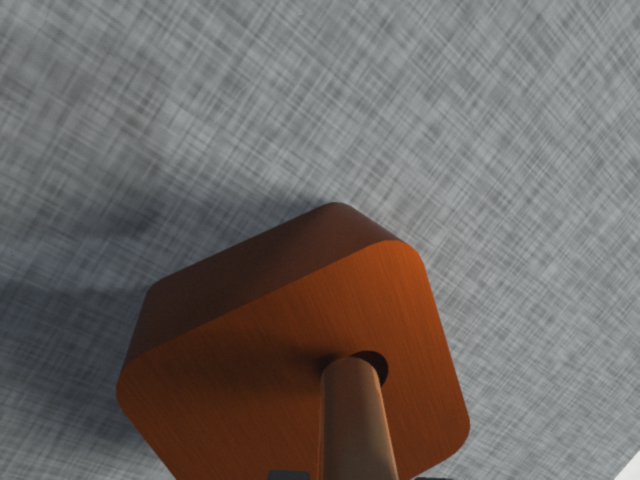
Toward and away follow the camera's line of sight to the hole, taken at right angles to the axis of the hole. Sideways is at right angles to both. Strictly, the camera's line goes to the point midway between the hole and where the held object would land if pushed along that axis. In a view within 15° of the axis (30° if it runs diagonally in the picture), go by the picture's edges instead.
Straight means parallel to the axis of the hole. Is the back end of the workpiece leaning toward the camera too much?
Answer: Yes

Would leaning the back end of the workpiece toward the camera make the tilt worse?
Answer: Yes

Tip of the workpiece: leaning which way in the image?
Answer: Right

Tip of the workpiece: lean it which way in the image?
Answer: Left

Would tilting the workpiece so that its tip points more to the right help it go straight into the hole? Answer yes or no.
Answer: no

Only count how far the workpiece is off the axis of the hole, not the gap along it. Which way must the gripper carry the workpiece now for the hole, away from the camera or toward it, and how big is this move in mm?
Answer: Away from the camera, 3.6 mm.

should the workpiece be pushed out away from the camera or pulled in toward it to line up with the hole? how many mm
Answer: pushed out away from the camera, 3.6 mm

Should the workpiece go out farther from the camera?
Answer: Yes

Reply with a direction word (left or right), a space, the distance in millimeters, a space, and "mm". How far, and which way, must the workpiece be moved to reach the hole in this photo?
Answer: right 3.4 mm
